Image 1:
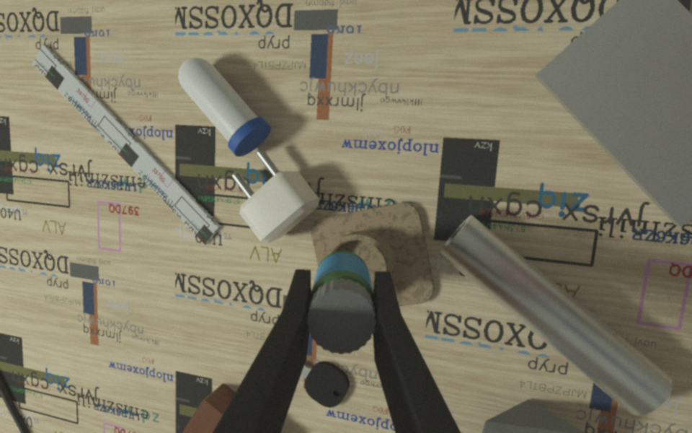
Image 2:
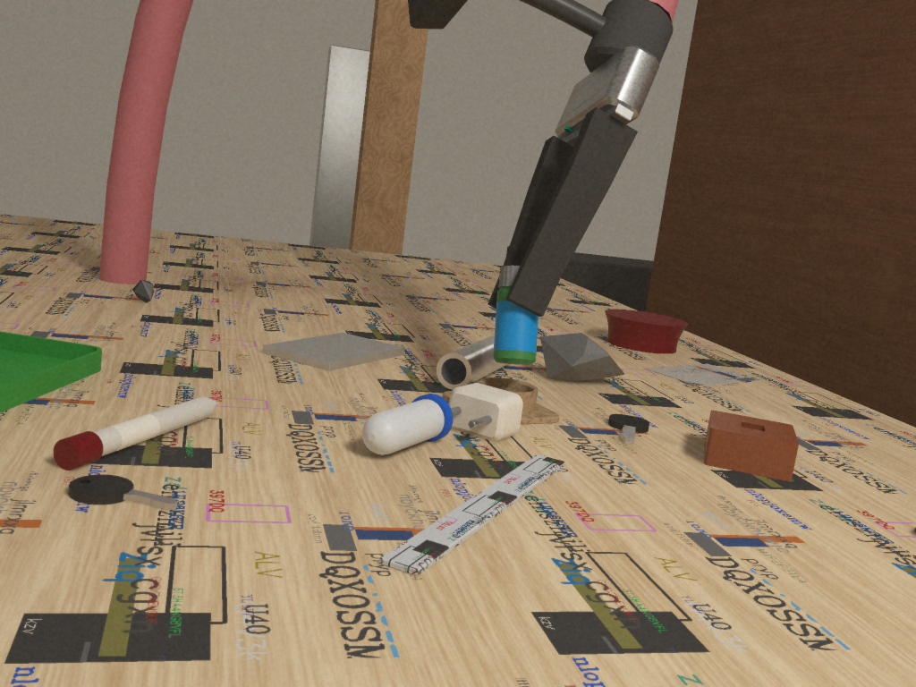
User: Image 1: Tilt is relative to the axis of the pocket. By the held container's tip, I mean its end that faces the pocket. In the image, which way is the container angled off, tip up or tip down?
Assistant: Tip up
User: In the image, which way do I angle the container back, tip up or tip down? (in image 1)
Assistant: Tip down
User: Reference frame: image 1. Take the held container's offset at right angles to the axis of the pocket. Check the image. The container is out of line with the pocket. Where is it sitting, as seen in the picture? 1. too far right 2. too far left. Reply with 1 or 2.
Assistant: 2
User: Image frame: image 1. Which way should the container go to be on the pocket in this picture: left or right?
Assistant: right
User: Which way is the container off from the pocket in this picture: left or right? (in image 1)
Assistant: left
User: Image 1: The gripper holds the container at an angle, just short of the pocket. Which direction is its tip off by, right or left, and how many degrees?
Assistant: Left, 16 degrees
